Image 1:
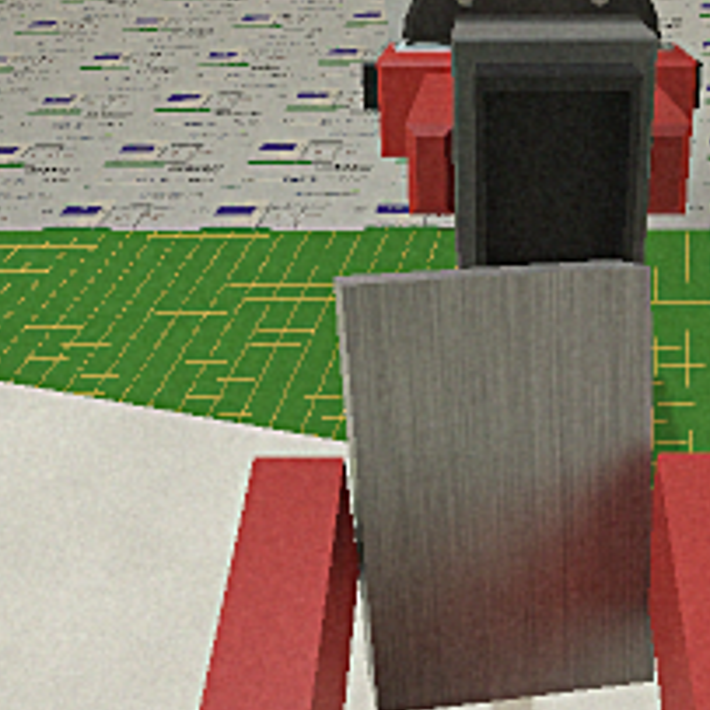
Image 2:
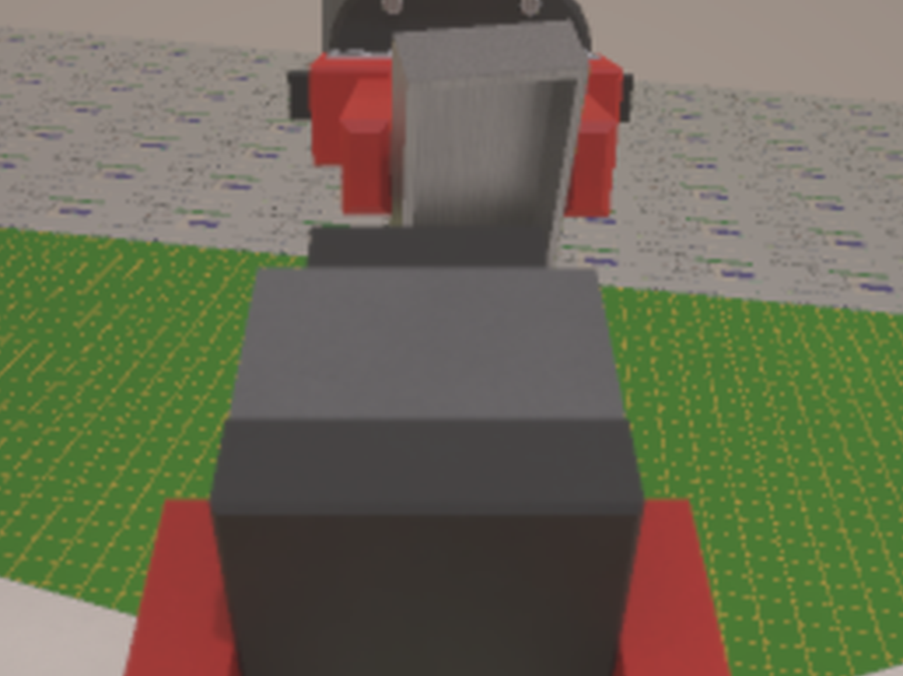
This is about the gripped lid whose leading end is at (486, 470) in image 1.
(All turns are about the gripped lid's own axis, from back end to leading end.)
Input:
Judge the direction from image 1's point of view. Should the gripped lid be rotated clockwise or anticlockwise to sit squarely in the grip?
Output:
Clockwise
